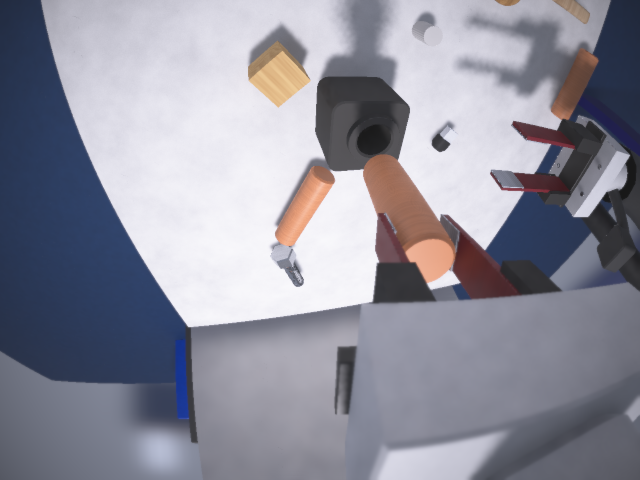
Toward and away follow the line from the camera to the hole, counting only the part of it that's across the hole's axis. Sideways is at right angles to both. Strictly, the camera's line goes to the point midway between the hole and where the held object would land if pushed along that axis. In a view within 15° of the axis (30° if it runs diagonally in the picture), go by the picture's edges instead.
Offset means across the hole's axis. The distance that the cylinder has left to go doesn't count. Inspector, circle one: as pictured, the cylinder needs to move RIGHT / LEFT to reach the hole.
Right
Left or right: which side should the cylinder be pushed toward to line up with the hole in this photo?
right
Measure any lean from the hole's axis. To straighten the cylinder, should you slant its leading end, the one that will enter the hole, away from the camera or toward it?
toward
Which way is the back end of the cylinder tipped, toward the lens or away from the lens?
Toward the lens
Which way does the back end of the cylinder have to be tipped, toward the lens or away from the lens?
Away from the lens
